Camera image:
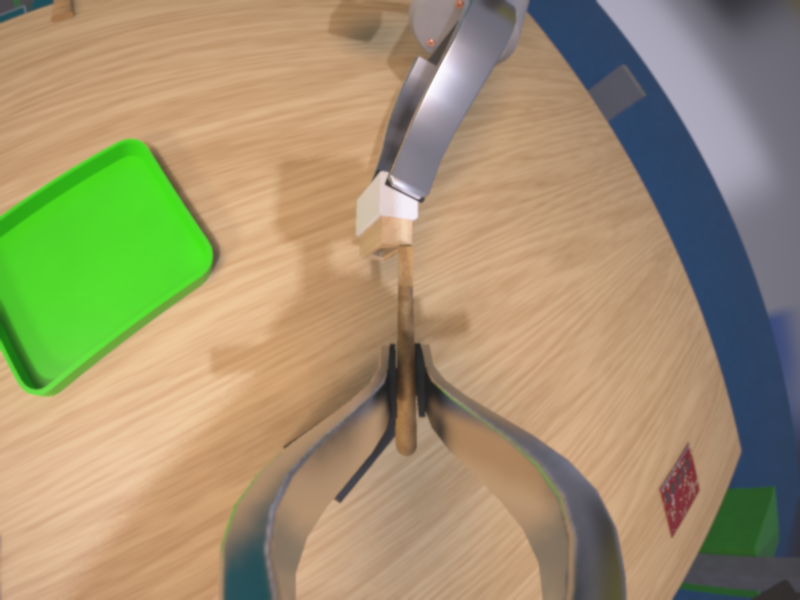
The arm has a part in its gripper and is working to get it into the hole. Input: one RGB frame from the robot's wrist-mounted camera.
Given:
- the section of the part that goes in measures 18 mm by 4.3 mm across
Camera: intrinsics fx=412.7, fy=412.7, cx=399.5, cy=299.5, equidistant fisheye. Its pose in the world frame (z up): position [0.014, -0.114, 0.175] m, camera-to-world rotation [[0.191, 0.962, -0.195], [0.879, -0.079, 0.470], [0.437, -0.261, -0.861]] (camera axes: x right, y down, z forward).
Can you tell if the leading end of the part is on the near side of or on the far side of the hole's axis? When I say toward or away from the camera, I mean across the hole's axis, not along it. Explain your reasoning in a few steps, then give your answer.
Tip at [405, 245], hole at [383, 252]
Gap along the axis ≈ 4.0 mm
Pushed straight in, it lands at [405, 233]
Its miss has a component of 19.9 px to the near side
Scale that way ≈ 0.71 px/mm
Offset = 19.9 / 0.71 = 28.0 mm
Answer: near side

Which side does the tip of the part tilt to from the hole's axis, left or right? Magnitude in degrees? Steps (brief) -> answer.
Tip at [405, 245]
50 mm back along its center line: [406, 392]
If it were straight, that would be at [403, 404]
The difference has a component of 3.8 px right
At about 3.07 px/mm, that's 3.8 / 3.07 = 1.2 mm
Its back end leans asin(1.2 / 50) = 1° that way, so its tip points left
Answer: left, 1°

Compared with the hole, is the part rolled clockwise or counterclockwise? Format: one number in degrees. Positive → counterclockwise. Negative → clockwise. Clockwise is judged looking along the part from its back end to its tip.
+21

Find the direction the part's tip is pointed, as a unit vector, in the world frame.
[-0.91, -0.02, 0.41]

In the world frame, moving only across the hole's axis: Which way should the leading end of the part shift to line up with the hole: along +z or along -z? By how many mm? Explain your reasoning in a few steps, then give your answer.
Move right ≈ -7.4 mm, along [0.20, 0.89, 0.42]
Move to the far side ≈ 27.8 mm, along [-0.08, 0.44, -0.89]
z: -7.4 × 0.42 + 27.8 × -0.89 = -27.8 mm
Answer: -z, 27.8 mm

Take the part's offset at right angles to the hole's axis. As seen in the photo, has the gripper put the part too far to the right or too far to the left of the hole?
It has put it too far to the right.

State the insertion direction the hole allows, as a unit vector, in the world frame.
[-0.98, 0.14, 0.16]

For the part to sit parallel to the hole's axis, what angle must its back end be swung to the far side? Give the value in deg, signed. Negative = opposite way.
-17

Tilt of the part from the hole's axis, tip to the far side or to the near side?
near side

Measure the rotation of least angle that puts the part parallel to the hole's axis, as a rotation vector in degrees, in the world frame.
[-4, -15, -9]

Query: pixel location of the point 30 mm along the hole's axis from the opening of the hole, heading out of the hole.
[382, 331]

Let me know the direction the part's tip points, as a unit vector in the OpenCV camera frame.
[-0.01, -0.98, -0.18]

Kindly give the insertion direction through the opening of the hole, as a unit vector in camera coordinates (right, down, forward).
[0.01, -0.99, 0.12]

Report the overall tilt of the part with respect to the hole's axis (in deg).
17°
